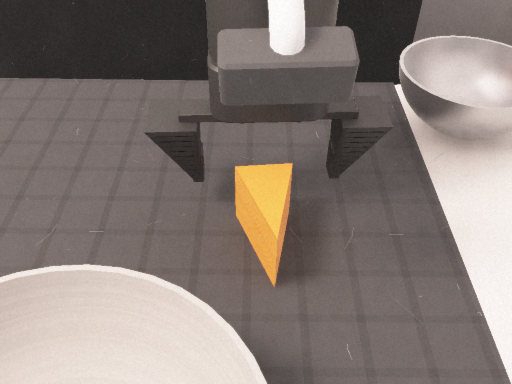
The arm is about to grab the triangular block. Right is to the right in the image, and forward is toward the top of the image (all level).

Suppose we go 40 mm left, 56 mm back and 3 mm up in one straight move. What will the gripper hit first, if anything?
The triangular block
